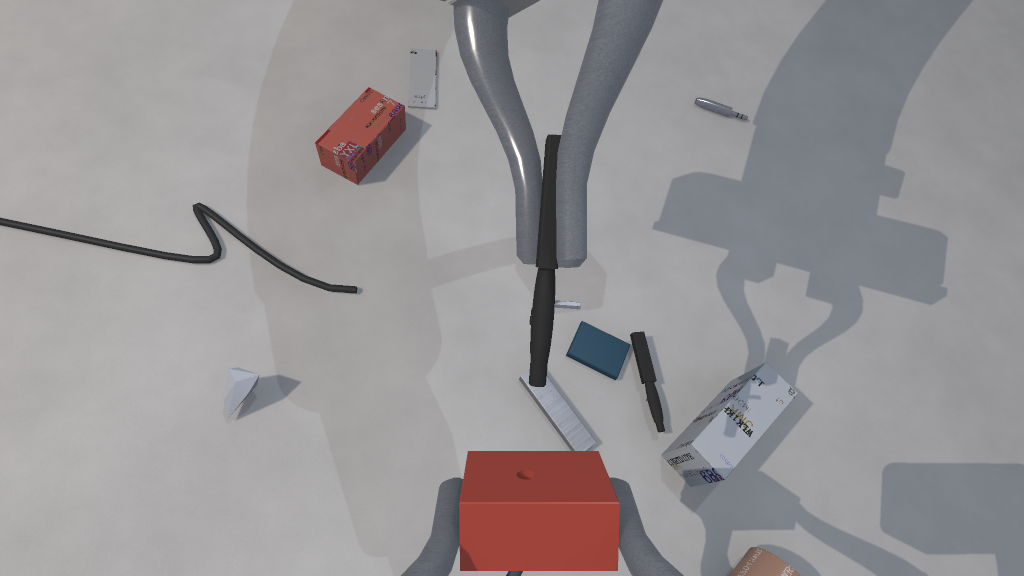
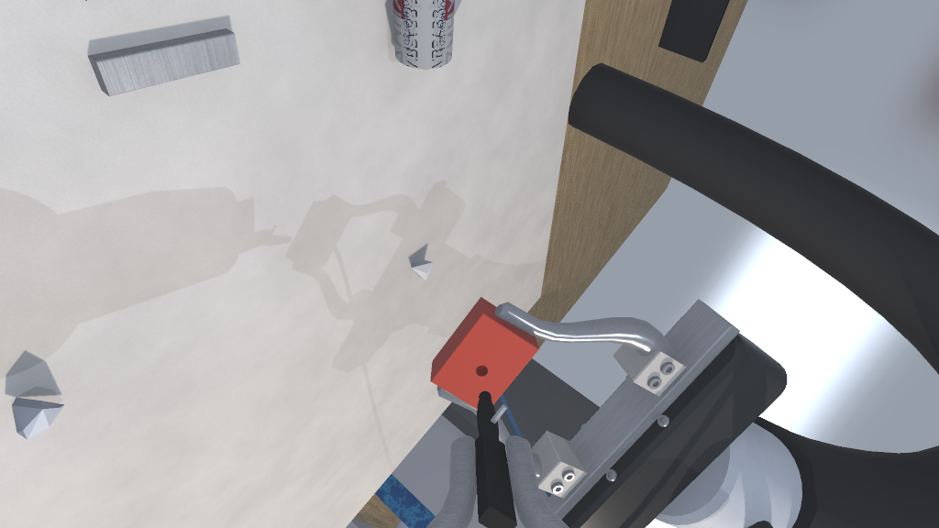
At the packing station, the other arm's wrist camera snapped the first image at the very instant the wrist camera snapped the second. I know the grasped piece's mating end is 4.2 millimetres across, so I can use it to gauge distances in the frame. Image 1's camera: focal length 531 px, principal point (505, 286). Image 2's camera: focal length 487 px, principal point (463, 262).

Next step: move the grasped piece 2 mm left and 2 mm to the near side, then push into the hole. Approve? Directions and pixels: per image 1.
No. Tilt the grasped piece's rear end 4° left and 4° to the near side, pivoting on its leading end. Then make that move, and push it straight in.
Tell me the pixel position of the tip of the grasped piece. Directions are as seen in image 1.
(537, 385)
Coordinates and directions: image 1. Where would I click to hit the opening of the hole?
(526, 474)
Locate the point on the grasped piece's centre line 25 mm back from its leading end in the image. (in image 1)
(545, 280)
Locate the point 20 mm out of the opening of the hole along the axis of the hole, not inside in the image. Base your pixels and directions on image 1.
(526, 394)
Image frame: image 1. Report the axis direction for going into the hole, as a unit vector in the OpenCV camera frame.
[0.00, 0.99, 0.13]
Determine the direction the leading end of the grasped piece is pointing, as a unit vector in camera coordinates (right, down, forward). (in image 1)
[-0.07, 0.99, 0.07]
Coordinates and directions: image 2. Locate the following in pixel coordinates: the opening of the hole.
(481, 370)
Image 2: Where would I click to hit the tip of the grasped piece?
(484, 396)
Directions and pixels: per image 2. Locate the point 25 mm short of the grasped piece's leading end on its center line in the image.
(489, 438)
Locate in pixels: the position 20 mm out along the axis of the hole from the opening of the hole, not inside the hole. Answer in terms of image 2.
(484, 401)
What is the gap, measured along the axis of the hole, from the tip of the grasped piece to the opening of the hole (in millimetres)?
22
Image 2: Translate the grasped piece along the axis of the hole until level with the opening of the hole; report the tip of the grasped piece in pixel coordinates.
(481, 363)
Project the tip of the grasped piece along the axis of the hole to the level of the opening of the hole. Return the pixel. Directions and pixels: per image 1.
(536, 471)
